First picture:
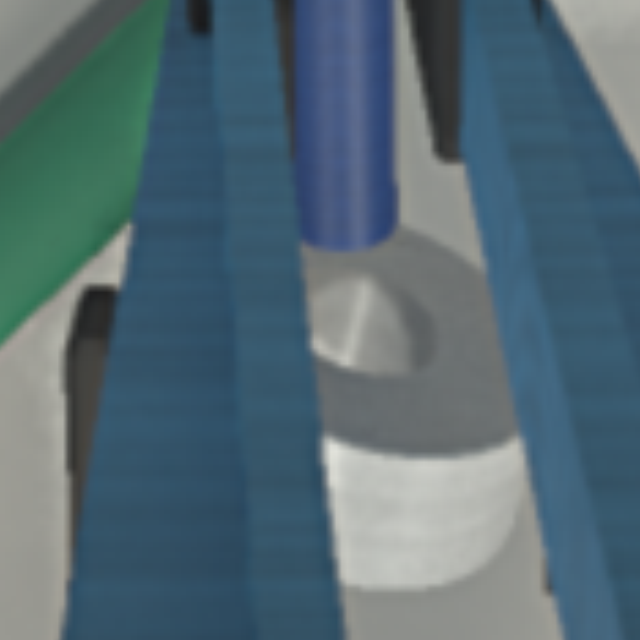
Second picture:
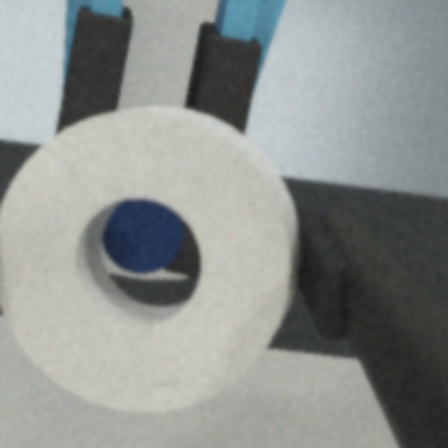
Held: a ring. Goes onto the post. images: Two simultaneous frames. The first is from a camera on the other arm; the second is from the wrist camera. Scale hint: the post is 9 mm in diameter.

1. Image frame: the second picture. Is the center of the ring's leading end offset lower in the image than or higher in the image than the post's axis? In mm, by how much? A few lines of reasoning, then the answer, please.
Leading end at (159, 247), post at (141, 232)
Gap along the axis ≈ 8.6 mm
Pushed straight on, it lands at (155, 237)
Its miss has a component of 4.2 px toward the bottom of the picture
Scale that way ≈ 9.19 px/mm
Offset = 4.2 / 9.19 = 0.5 mm
So: lower, 0.5 mm

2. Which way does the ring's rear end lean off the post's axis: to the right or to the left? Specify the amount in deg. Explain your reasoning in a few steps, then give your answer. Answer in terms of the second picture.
Leading end at (159, 247)
10 mm back along its center line: (140, 260)
If it were straight, that would be at (164, 260)
The difference has a component of 24.1 px to the left
At about 10.36 px/mm, that's 24.1 / 10.36 = 2.3 mm
Its rear end leans asin(2.3 / 10) = 13° that way, so its leading end points to the right
So: left, 13°

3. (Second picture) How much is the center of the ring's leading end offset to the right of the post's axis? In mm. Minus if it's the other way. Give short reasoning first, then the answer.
Leading end at (159, 247), post at (141, 232)
Gap along the axis ≈ 8.6 mm
Pushed straight on, it lands at (155, 237)
Its miss has a component of 13.7 px to the right
Scale that way ≈ 9.21 px/mm
Offset = 13.7 / 9.21 = 1.5 mm
So: 1.5

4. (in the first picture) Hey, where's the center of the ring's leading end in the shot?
(359, 319)

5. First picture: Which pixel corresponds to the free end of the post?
(337, 217)

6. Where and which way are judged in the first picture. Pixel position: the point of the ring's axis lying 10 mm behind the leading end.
(331, 431)

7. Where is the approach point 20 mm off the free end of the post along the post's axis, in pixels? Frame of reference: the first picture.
(341, 456)

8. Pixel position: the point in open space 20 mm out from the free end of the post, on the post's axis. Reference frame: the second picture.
(150, 257)

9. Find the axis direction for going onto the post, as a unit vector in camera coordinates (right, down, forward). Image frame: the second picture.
[-0.02, -0.02, 1.00]

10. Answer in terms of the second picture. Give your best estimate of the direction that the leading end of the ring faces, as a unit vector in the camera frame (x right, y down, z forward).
[0.21, -0.03, 0.98]

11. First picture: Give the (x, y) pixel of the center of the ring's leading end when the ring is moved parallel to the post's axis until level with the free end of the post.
(358, 215)

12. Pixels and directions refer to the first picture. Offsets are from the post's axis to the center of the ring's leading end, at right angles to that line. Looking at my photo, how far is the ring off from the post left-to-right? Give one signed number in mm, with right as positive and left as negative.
+1.5 mm

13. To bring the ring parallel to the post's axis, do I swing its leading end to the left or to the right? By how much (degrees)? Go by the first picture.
left, 13°

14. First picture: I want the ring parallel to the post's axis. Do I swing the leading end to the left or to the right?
left
